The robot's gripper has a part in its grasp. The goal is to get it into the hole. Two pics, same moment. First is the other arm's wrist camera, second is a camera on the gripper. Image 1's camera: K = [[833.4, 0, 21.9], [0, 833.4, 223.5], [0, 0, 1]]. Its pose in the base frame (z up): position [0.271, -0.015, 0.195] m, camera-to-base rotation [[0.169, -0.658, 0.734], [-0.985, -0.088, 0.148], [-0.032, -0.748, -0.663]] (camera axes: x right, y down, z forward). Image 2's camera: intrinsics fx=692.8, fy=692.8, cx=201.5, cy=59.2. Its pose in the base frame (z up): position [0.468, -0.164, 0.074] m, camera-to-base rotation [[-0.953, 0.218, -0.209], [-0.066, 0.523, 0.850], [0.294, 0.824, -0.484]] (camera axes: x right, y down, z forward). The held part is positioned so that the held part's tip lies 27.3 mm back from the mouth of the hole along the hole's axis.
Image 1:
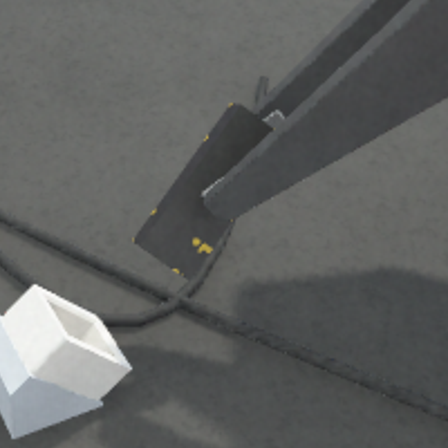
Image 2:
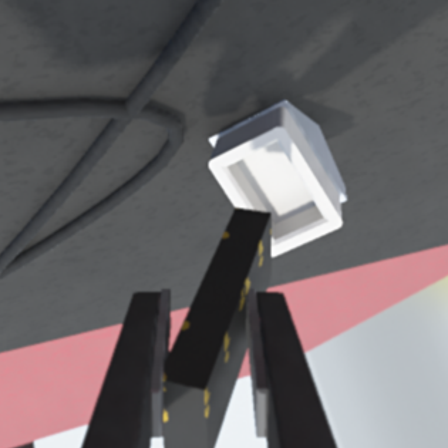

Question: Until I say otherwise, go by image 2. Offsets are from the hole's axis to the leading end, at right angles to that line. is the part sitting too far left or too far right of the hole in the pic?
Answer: too far left
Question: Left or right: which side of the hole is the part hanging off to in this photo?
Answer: left
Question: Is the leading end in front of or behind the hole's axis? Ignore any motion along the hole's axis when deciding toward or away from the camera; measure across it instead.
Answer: In front
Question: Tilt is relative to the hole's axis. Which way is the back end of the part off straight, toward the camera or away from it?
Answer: Away from the camera, by 7°.
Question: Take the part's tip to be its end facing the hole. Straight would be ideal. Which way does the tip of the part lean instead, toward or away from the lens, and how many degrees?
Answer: Toward the lens, 7°
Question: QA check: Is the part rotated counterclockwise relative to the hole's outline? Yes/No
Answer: No
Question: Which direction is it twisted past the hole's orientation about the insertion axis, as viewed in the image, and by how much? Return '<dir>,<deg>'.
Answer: clockwise,31
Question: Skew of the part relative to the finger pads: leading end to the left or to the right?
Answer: Right
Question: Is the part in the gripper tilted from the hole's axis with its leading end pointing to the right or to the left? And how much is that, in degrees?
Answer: 9° right
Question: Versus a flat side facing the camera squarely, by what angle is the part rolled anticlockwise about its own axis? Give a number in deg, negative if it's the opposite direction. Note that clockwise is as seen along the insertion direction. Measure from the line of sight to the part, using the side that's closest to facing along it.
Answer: 17
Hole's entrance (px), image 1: (83,327)
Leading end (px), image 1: (160,260)
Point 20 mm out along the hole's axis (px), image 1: (134,276)
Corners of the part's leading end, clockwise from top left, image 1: (132,240), (180,273), (189,281), (139,246)
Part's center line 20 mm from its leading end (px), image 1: (204,199)
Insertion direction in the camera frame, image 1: [-0.67, 0.71, 0.24]
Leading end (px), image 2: (253,242)
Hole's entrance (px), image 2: (275,193)
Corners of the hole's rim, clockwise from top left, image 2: (225,168), (276,142), (324,219), (274,242)
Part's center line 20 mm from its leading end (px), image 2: (227,309)
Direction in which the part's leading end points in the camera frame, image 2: [0.31, -0.40, 0.86]
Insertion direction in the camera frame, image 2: [0.14, -0.31, 0.94]
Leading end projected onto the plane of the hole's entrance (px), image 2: (261,181)
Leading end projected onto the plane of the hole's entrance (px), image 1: (91,329)
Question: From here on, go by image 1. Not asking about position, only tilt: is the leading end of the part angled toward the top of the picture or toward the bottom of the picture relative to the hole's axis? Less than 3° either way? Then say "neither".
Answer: Down
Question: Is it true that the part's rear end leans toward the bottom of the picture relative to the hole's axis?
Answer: No
